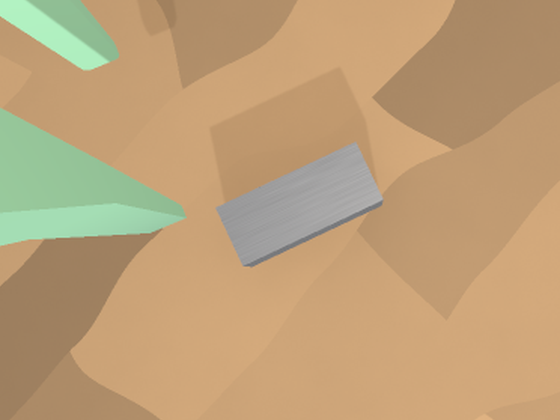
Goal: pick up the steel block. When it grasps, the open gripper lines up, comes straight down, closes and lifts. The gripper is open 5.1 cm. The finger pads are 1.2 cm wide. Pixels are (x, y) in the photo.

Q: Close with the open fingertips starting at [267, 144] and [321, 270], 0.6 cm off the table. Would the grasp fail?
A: No
